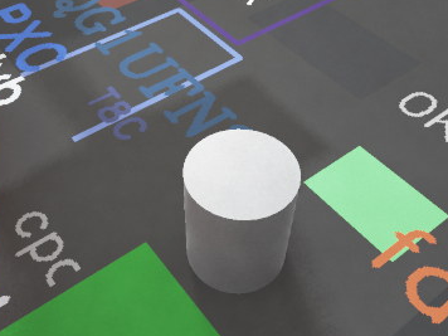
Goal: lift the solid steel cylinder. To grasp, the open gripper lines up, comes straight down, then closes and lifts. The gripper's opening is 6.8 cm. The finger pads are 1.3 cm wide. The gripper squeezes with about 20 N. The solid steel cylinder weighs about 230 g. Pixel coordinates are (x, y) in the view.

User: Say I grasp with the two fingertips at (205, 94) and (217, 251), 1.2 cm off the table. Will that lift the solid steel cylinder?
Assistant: No
